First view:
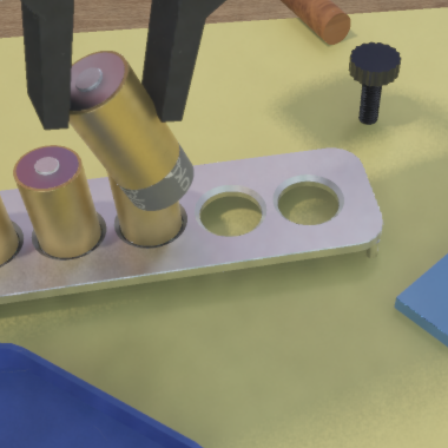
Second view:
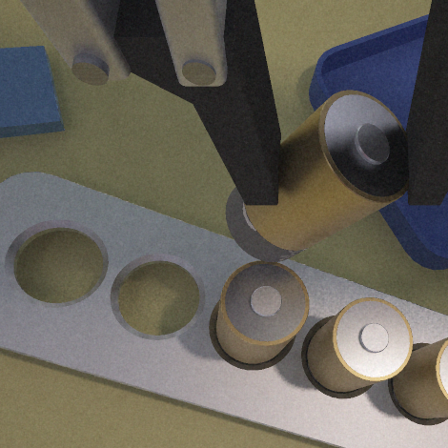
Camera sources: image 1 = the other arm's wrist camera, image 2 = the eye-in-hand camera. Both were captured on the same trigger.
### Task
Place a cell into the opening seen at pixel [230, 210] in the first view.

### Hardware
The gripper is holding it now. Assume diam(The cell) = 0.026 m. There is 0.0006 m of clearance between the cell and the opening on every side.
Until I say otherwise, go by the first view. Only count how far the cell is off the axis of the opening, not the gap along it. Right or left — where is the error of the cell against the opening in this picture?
Left

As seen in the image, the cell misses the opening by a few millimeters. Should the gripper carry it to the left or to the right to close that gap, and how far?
To the right, 25.6 mm

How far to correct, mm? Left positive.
-25.6 mm

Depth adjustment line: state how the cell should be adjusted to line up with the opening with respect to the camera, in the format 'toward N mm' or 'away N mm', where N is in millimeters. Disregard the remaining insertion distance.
away 23.4 mm

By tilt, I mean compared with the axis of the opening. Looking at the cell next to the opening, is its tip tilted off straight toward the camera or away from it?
Its tip is tilted off away from the camera.

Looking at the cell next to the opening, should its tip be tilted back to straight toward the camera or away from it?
Its tip should be tilted back toward the camera.

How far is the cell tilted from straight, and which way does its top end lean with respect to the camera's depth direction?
5 degrees, top end toward the camera

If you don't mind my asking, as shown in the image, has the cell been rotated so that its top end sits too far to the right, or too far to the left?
Its top end sits 19° too far to the left.
